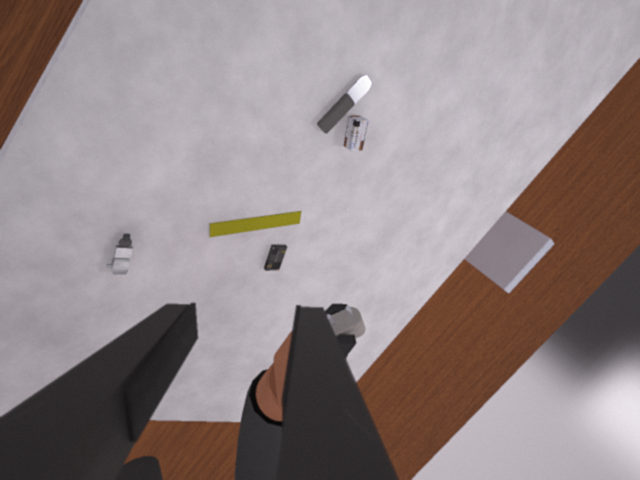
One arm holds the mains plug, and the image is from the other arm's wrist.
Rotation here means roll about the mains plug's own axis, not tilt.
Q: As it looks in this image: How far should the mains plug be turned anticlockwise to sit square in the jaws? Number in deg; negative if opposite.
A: -10
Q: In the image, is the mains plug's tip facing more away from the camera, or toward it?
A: Toward
